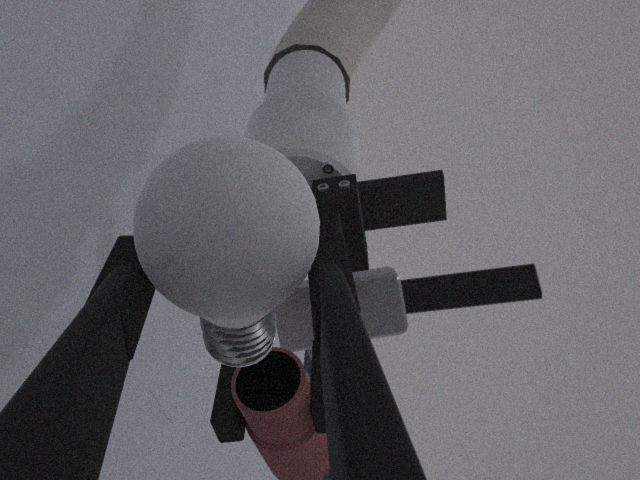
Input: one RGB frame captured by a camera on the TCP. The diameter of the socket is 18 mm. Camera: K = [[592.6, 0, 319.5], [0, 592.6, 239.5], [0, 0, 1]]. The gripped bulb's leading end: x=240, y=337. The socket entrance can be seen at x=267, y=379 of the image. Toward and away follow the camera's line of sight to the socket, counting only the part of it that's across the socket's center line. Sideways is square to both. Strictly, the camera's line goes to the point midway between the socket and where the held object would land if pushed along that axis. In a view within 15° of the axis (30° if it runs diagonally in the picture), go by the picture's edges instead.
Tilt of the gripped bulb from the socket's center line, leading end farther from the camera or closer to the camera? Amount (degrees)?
6° farther
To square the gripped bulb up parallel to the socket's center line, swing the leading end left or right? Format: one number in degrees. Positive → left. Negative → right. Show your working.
Leading end at x=240, y=337
50 mm back along its center line: x=223, y=178
If it were straight, that would be at x=161, y=180
The difference has a component of 55.3 px right
At about 5.88 px/mm, that's 55.3 / 5.88 = 9.4 mm
Its back end leans asin(9.4 / 50) = 11° that way, so its leading end points left
So: -11
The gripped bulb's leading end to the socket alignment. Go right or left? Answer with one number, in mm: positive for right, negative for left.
1.4
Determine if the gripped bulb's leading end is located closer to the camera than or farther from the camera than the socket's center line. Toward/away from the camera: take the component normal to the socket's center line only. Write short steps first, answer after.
Leading end at x=240, y=337, socket at x=267, y=379
Gap along the axis ≈ 25.3 mm
Pushed straight in, it lands at x=266, y=389
Its miss has a component of 7.2 px closer to the camera
Scale that way ≈ 3.23 px/mm
Offset = 7.2 / 3.23 = 2.2 mm
So: Closer
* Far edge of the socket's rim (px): x=255, y=355
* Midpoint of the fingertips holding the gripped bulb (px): x=233, y=256
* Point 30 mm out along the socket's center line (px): x=237, y=316
